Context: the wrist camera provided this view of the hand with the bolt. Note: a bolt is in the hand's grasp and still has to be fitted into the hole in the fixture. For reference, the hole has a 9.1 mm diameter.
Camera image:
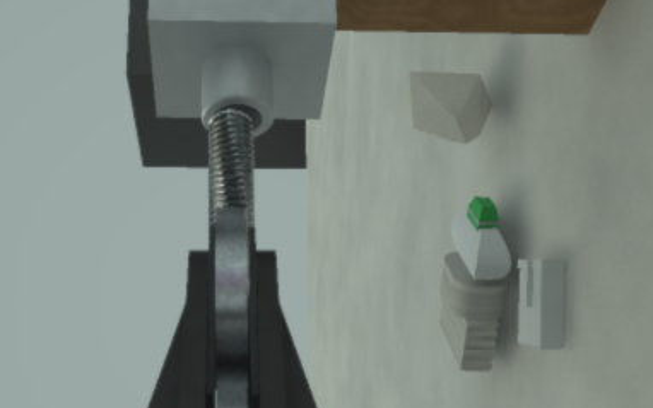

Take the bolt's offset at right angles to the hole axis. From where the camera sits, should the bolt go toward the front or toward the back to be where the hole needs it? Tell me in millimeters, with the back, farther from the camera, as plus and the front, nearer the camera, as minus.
+2.0 mm
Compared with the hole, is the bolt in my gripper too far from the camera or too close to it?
It's too close to the camera.
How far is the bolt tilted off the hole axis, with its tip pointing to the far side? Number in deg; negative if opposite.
-1
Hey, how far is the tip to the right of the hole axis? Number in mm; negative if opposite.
-1.2
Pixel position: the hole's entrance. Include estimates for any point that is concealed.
[237, 119]
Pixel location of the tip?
[230, 122]
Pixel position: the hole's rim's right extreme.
[262, 119]
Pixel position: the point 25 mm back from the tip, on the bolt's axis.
[231, 247]
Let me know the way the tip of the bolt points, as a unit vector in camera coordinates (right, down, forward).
[-0.01, -0.91, 0.42]
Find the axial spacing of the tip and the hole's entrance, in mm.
2.1
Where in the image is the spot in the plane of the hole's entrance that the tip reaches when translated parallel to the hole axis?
[230, 112]
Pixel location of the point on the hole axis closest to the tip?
[237, 129]
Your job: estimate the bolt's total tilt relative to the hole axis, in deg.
1
